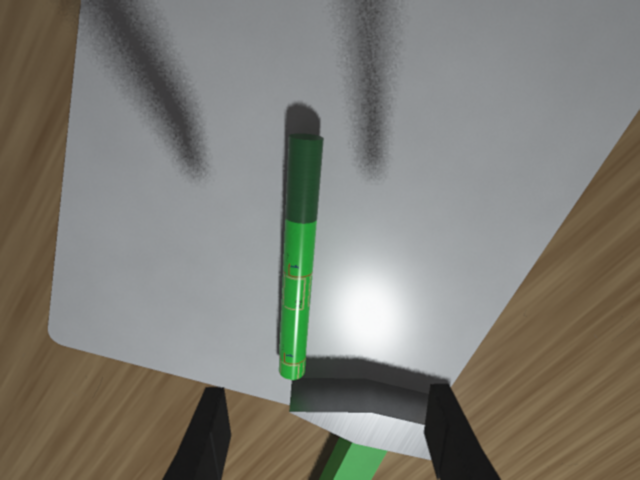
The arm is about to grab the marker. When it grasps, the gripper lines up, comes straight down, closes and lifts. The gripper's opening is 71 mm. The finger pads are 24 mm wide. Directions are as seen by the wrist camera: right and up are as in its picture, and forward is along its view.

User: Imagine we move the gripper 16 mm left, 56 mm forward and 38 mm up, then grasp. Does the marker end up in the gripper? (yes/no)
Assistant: no

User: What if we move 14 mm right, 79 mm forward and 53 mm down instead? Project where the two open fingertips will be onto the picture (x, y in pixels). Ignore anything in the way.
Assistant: (285, 445) and (412, 443)
